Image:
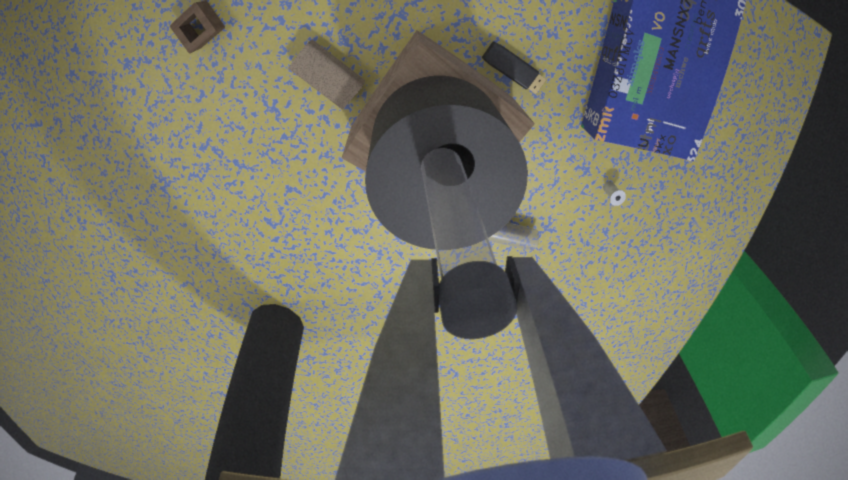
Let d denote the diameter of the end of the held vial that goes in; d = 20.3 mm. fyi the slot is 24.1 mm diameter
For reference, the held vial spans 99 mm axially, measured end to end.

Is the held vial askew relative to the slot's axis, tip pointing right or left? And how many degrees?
1.8 deg left
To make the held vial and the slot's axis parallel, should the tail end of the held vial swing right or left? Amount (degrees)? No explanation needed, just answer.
1.8 deg left
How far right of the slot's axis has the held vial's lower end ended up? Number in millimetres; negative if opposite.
-5
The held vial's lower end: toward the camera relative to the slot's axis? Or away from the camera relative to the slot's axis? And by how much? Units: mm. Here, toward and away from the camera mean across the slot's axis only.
1 mm toward
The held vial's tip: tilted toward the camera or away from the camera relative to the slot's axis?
Toward
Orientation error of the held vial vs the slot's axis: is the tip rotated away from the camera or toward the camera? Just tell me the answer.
Toward
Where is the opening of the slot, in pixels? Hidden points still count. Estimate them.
(451,165)
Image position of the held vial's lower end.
(441,165)
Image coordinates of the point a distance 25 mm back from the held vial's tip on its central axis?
(448,191)
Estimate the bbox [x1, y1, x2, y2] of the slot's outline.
[427, 143, 475, 186]
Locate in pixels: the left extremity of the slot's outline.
(428,170)
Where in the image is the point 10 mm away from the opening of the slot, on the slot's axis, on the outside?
(453,174)
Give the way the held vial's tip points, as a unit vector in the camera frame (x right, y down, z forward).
[-0.09, -0.61, 0.78]
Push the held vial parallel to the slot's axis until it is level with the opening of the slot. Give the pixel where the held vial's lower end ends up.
(441,164)
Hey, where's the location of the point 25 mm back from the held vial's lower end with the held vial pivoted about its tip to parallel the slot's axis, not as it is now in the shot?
(445,189)
